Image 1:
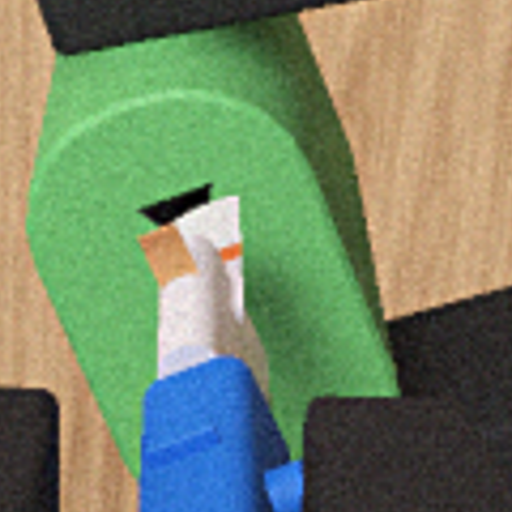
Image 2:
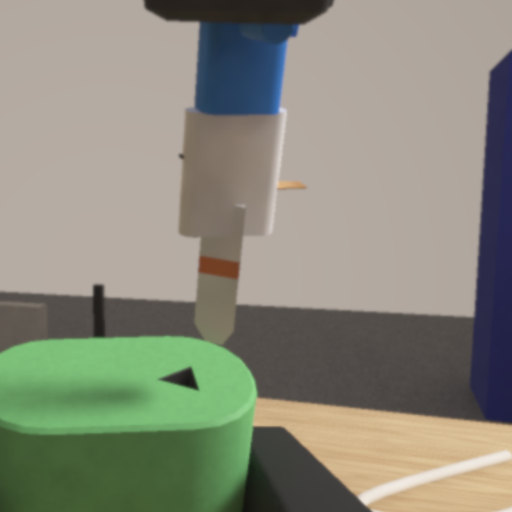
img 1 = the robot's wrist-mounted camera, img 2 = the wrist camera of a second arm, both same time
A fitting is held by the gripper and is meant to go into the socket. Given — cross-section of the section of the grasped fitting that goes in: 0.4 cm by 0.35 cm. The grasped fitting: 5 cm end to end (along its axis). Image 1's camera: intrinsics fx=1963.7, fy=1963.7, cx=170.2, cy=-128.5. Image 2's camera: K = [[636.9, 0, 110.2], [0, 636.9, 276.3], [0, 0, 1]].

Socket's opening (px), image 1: (183, 216)
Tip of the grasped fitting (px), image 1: (213, 210)
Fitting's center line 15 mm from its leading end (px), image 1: (215, 340)
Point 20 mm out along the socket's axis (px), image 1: (180, 387)
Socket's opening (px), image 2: (182, 378)
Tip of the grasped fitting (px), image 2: (215, 341)
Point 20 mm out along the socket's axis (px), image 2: (194, 204)
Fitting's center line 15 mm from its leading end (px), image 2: (227, 200)
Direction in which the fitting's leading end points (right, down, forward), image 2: [-0.01, 0.91, 0.41]
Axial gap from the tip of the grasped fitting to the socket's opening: 6.4 mm
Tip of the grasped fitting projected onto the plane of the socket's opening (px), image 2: (210, 392)
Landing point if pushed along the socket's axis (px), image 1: (212, 164)
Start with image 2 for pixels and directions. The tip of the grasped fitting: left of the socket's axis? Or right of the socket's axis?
Right
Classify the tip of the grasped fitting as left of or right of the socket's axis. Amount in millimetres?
3.1 mm right
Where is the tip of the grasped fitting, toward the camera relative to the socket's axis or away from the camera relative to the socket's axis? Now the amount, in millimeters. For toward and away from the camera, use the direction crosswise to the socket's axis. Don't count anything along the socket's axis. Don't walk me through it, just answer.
2.2 mm toward
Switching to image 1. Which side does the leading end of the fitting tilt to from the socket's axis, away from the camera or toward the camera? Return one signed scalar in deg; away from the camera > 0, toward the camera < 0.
0
